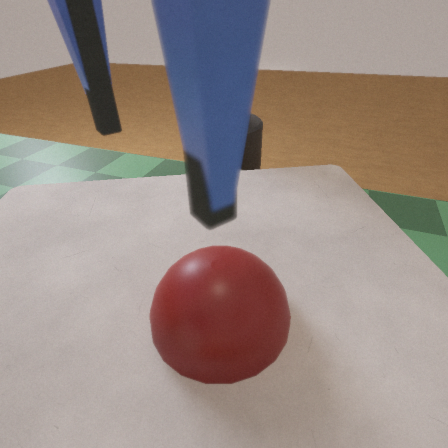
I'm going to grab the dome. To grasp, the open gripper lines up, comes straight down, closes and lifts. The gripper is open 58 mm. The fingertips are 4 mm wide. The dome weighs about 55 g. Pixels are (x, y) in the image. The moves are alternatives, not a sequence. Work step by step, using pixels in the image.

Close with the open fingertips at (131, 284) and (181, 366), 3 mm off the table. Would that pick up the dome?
Way in: a finger hits the dome at (185, 344).
Answer: No

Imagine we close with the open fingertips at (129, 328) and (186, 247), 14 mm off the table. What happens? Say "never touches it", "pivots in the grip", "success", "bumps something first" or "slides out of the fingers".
Way in: clear.
The fingers overlap it by 6 mm from their tips.
They meet a corner or a slope.
That's too steep for friction to hold.
Answer: slides out of the fingers
